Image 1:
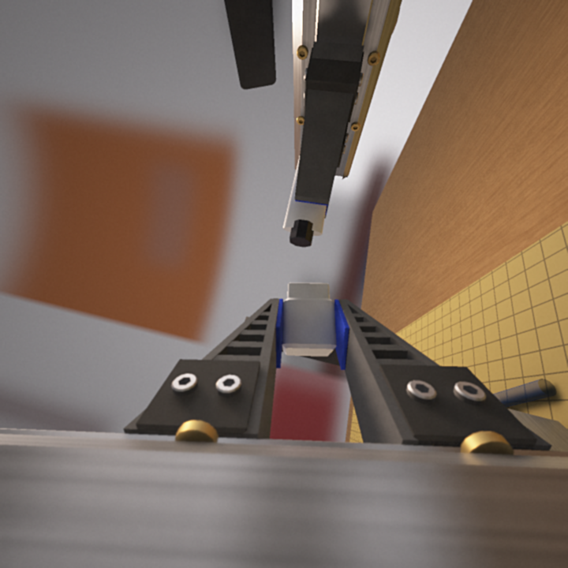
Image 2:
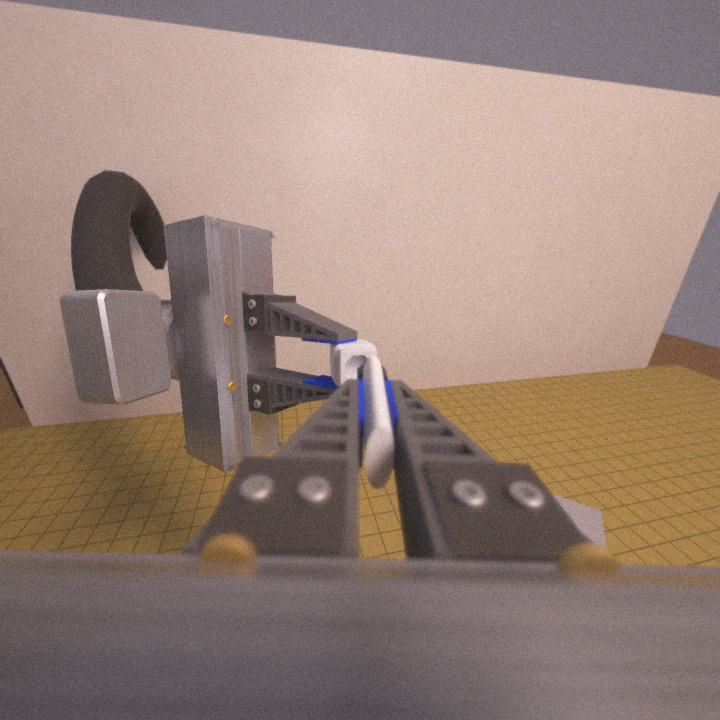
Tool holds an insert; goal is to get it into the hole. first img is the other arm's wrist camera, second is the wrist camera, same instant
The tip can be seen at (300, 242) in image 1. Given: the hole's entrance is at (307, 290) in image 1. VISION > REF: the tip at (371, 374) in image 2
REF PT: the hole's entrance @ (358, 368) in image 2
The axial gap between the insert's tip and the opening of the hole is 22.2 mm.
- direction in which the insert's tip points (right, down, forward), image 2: [0.00, -0.36, 0.93]
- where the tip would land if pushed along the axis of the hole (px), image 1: (300, 290)
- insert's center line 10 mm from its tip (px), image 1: (304, 221)
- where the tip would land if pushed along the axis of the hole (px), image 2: (358, 361)
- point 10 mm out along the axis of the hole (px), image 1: (307, 267)
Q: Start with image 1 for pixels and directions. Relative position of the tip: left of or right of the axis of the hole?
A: left
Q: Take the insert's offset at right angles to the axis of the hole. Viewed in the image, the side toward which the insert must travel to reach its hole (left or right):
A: Right
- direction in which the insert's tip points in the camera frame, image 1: [-0.19, 0.96, -0.20]
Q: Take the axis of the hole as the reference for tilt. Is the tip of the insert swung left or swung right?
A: It's swung left.
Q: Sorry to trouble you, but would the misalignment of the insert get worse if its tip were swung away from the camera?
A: Yes
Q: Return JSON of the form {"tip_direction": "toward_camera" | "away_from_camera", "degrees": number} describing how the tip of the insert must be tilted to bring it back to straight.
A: {"tip_direction": "toward_camera", "degrees": 10.4}
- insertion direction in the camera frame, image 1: [-0.03, 0.92, -0.39]
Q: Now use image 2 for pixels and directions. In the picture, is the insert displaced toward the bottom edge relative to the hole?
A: No
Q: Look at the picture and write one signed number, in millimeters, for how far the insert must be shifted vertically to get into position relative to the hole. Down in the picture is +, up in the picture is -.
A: +2.8 mm
